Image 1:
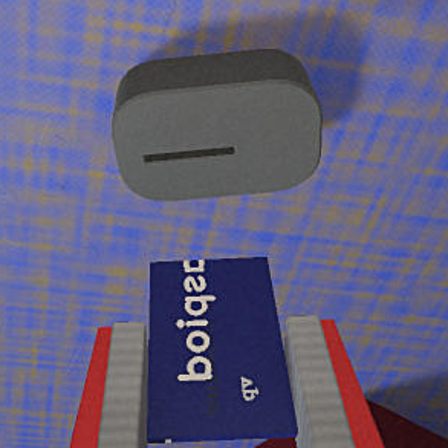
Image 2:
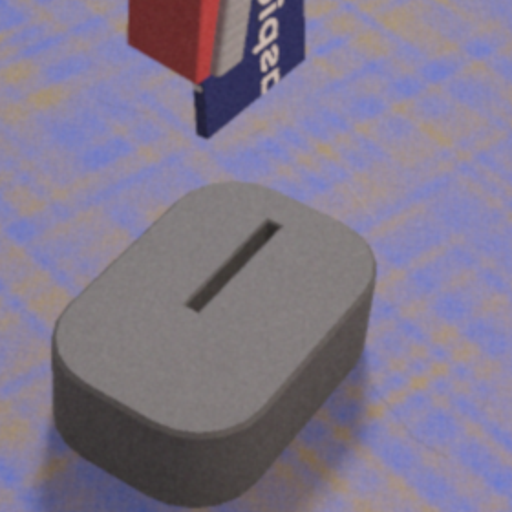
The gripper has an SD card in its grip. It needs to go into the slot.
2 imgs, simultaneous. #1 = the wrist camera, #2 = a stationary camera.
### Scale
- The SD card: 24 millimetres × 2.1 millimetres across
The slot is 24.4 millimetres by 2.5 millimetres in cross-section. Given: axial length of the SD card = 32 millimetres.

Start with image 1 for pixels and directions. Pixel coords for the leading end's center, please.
[208, 261]
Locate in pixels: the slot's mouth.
[189, 155]
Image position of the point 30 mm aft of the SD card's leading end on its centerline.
[221, 424]
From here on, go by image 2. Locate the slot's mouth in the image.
[234, 264]
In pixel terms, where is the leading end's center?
[252, 97]
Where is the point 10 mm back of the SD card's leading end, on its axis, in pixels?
[249, 39]
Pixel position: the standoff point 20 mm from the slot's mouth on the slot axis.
[242, 173]
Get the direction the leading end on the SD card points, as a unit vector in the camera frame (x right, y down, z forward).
[0.08, 0.76, 0.64]
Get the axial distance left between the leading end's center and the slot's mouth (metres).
0.0383 m
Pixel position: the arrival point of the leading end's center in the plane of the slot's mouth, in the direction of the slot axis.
[235, 280]
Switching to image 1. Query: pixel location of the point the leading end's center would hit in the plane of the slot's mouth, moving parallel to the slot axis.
[200, 147]
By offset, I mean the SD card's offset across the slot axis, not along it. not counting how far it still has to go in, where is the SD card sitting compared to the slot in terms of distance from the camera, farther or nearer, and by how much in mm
nearer, 2.4 mm
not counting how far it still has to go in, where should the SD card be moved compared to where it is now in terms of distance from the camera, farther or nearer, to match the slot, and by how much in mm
farther, 2.4 mm
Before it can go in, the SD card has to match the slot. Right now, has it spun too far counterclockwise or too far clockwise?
clockwise
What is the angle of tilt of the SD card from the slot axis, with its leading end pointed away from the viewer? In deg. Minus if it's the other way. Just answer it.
-7
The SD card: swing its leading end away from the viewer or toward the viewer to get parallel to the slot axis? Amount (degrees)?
Away, 7°
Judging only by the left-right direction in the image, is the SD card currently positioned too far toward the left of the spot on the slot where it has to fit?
No
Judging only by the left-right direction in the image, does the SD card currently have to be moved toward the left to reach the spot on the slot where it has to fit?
Yes
